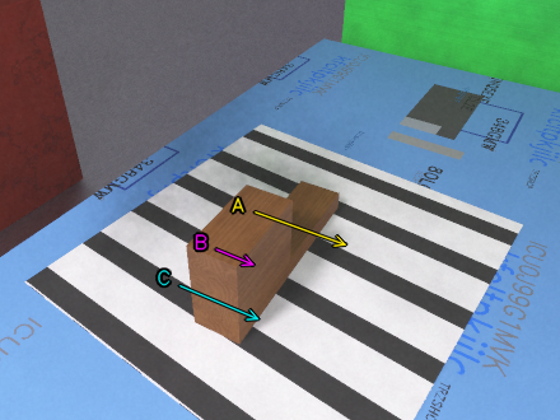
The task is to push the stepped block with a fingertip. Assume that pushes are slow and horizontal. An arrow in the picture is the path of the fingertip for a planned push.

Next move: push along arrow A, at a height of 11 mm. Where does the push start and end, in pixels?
From [255, 212] to [345, 244]

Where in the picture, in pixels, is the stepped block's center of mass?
[256, 252]

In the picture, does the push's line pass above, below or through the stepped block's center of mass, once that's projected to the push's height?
Above it

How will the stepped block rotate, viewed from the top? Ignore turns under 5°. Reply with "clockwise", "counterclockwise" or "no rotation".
clockwise
